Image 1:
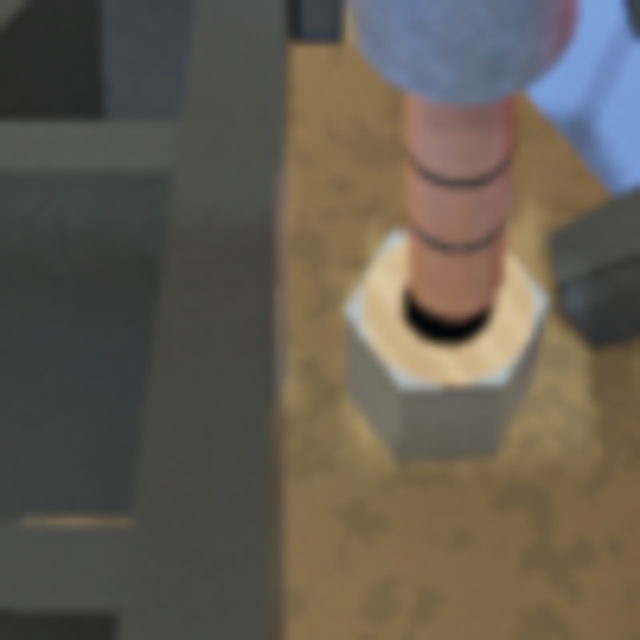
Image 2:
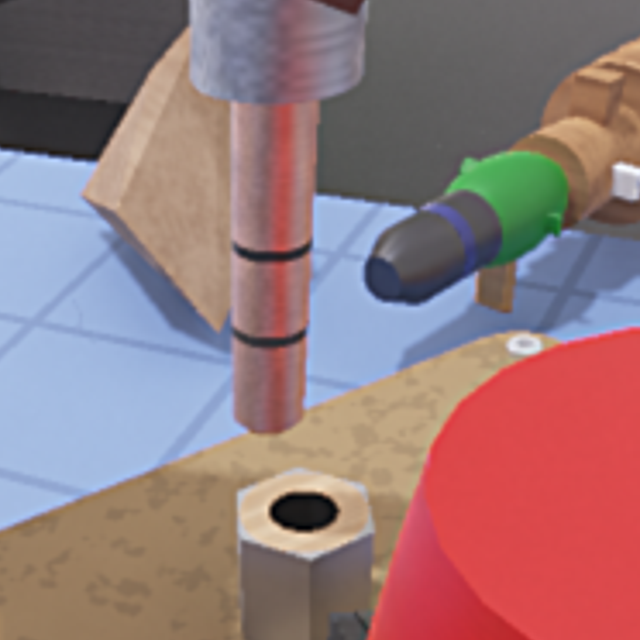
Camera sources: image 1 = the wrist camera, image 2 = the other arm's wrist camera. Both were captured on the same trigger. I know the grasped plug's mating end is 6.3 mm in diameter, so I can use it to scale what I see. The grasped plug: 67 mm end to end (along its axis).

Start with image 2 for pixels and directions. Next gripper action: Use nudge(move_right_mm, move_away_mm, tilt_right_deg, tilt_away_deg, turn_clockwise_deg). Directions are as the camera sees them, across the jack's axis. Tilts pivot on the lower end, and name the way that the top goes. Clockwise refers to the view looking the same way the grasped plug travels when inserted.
nudge(3.2, 0.1, -1, -2, 0)
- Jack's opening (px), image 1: (447, 306)
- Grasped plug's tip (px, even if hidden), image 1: (455, 280)
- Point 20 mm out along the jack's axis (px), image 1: (461, 158)
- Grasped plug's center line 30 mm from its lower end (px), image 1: (463, 8)
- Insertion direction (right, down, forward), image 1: [0.00, 0.67, 0.75]
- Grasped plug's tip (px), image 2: (267, 422)
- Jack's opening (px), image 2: (303, 511)
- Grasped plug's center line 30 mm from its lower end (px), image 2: (276, 74)
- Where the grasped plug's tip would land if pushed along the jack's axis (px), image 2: (268, 512)
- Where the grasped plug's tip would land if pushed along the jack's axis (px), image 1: (448, 348)

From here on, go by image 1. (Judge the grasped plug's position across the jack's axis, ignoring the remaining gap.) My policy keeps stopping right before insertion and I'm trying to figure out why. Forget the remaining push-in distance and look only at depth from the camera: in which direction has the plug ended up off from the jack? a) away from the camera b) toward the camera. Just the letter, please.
b

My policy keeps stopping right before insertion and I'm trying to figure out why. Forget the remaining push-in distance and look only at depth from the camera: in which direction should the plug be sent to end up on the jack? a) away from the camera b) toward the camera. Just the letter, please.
a

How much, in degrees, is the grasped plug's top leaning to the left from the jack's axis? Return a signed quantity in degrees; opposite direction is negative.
2.1

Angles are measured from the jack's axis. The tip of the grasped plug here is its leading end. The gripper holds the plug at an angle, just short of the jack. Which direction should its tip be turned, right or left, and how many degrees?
Left, 2.1 degrees
